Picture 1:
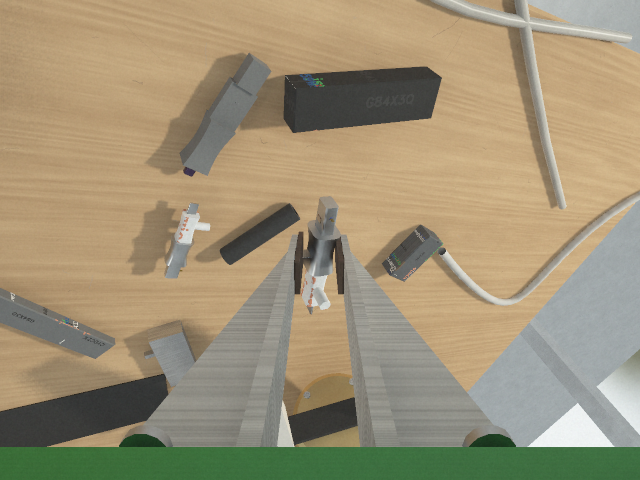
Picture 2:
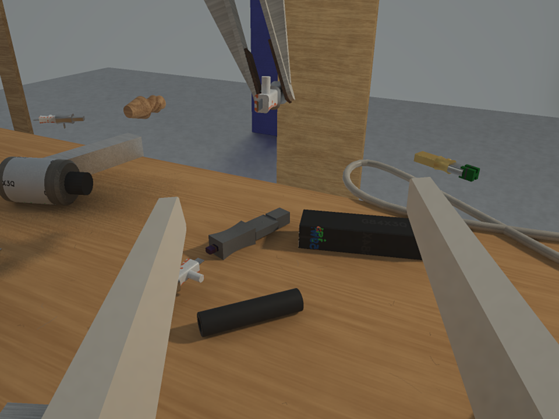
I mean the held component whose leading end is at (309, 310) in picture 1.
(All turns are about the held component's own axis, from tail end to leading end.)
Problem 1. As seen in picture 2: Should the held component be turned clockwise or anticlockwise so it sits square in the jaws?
anticlockwise

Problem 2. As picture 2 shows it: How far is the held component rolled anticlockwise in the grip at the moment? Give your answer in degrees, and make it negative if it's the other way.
-21

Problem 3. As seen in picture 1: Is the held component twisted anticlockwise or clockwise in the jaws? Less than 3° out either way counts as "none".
anticlockwise
